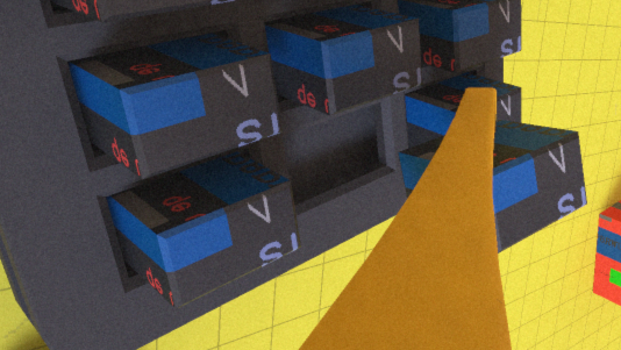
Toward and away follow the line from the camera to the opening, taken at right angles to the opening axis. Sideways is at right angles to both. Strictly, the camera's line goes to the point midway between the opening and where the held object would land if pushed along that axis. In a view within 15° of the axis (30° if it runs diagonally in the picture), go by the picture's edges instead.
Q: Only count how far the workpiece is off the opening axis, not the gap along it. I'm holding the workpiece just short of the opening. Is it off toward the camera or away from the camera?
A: It's off away from the camera.

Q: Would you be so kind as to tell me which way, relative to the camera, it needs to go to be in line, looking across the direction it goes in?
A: Toward the camera

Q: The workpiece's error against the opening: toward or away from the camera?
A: Away

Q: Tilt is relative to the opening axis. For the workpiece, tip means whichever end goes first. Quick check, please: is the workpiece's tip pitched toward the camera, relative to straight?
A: No

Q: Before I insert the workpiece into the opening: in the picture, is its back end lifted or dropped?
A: Lifted

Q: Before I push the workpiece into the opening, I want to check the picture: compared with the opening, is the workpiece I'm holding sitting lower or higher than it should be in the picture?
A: higher
